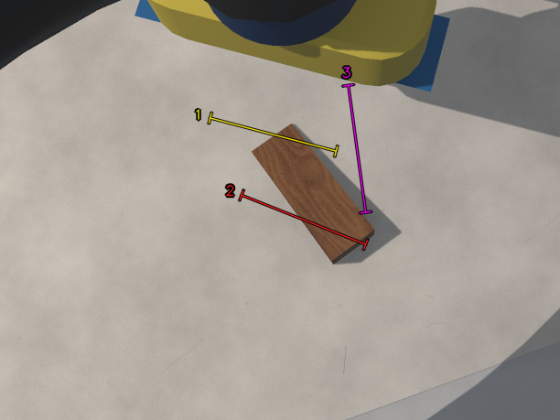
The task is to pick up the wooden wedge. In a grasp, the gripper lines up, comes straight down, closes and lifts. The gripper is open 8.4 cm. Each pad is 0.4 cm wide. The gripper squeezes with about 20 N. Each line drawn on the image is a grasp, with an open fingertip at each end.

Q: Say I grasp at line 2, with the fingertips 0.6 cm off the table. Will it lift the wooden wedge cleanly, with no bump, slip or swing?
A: No
